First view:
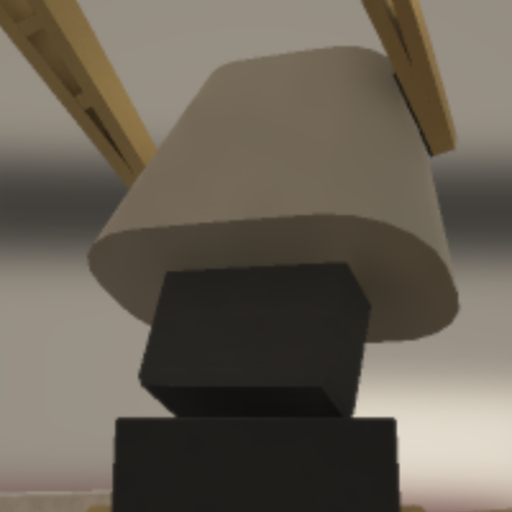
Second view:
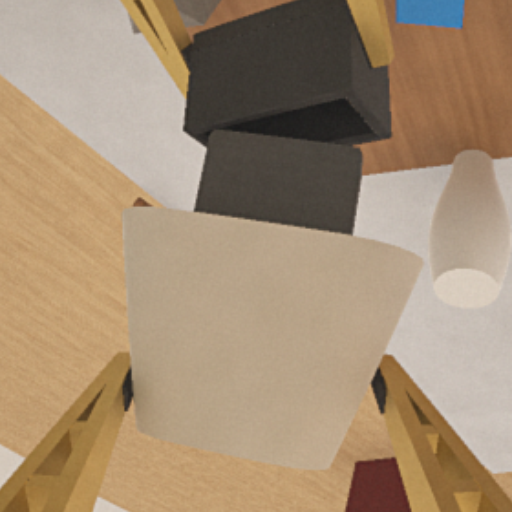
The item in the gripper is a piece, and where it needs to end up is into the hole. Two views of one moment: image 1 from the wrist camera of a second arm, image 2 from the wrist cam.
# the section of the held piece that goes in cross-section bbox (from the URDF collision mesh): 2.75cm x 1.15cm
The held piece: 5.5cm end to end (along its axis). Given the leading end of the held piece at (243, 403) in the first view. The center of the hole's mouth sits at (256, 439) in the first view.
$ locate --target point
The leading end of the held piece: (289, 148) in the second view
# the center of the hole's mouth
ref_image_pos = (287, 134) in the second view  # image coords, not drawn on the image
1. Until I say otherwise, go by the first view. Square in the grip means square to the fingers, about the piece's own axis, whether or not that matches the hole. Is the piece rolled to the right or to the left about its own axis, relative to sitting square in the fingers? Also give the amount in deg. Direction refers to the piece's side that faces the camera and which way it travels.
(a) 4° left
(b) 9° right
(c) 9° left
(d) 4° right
b
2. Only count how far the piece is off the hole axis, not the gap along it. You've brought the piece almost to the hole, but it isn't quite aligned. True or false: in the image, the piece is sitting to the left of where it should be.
True
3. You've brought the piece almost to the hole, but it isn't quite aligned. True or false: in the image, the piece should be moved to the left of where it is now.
False
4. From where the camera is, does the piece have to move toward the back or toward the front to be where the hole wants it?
back
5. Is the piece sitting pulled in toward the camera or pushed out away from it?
Pulled in toward the camera, 2.1 mm.
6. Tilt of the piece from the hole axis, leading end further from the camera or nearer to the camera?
Nearer
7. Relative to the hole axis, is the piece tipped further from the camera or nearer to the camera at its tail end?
Further
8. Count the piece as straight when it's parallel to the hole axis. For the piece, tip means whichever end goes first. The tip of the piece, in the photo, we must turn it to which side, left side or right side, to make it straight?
right
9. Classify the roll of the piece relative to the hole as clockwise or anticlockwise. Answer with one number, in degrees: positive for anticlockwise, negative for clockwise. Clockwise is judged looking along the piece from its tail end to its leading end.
-23
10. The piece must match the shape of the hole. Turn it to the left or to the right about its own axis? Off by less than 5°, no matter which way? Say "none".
Right
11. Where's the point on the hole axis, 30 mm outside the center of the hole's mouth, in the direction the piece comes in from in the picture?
(256, 242)
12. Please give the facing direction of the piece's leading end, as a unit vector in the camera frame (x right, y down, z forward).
[-0.19, 0.90, -0.39]
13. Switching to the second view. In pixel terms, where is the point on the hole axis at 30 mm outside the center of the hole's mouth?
(281, 287)
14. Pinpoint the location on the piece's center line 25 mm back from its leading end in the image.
(265, 281)
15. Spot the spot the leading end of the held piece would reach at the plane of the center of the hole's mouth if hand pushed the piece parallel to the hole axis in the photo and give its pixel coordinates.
(289, 128)
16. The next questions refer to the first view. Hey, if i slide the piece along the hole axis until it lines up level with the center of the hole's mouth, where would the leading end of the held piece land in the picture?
(242, 434)
